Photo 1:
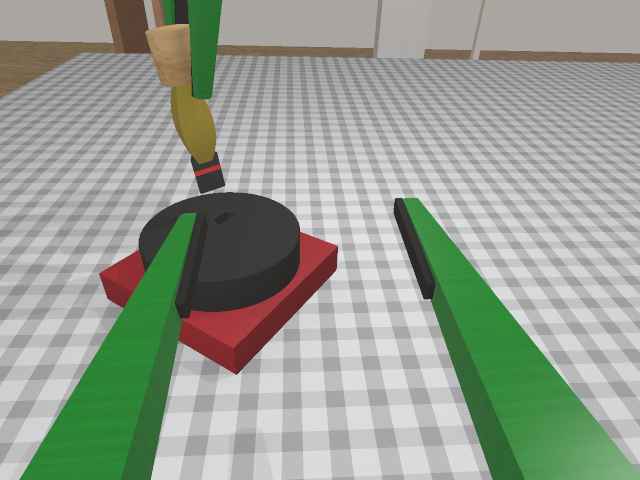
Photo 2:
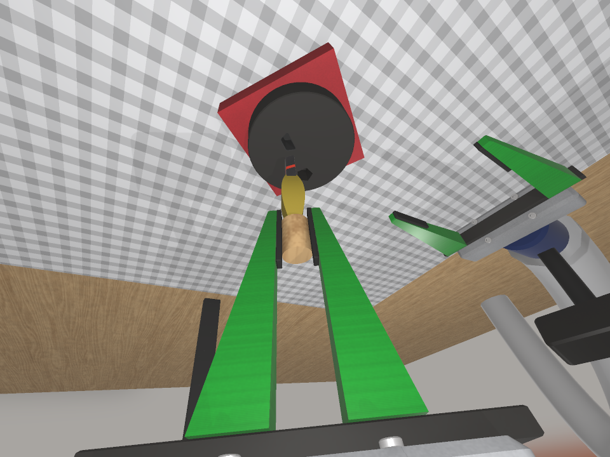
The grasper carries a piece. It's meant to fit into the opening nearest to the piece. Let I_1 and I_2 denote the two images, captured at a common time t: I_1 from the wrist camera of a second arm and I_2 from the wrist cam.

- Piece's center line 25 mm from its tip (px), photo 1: (198, 139)
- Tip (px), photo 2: (289, 162)
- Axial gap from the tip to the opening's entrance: 17.5 mm
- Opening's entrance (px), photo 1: (223, 216)
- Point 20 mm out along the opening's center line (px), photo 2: (290, 158)

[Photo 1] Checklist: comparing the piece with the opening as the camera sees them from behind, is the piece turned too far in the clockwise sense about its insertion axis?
Yes

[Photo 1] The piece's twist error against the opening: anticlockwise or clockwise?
The twist error is clockwise.
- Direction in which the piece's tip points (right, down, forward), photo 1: [0.09, 0.80, 0.59]
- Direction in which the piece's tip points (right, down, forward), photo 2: [-0.09, -0.81, 0.58]
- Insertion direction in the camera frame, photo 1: [-0.03, 0.82, 0.57]
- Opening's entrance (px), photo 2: (287, 143)

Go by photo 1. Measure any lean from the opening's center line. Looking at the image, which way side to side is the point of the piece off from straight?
Right

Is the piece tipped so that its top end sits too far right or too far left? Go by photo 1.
left
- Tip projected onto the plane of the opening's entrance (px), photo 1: (215, 218)
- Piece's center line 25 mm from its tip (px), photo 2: (291, 189)
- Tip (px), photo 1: (211, 187)
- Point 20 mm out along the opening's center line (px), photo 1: (219, 181)
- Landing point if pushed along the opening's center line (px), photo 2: (287, 149)

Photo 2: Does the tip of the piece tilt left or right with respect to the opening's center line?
Right

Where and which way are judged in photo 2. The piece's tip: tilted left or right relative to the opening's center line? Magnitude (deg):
Right, 3 degrees
